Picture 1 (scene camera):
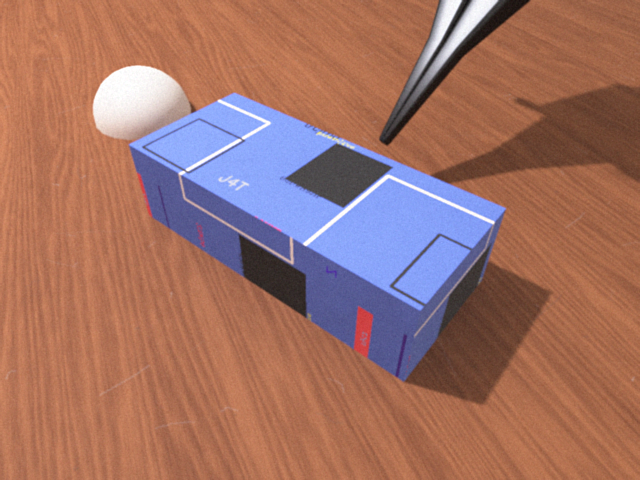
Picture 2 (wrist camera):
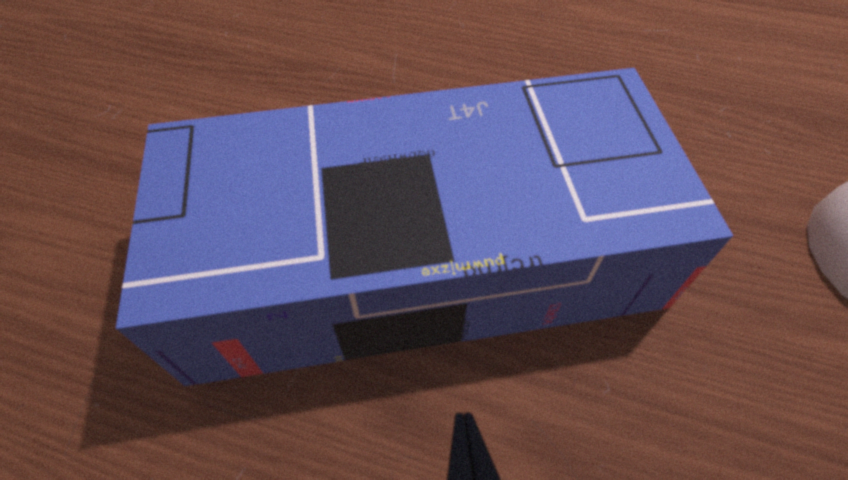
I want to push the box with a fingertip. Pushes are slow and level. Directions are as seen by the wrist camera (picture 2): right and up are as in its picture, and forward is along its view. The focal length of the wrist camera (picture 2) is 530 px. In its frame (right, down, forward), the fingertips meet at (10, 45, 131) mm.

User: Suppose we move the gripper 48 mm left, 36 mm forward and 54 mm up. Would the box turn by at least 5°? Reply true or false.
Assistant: true

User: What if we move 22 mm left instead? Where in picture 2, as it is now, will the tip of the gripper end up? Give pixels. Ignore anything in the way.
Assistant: (375, 421)

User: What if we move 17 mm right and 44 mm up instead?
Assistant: (533, 243)

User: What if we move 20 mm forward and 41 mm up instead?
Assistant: (458, 252)
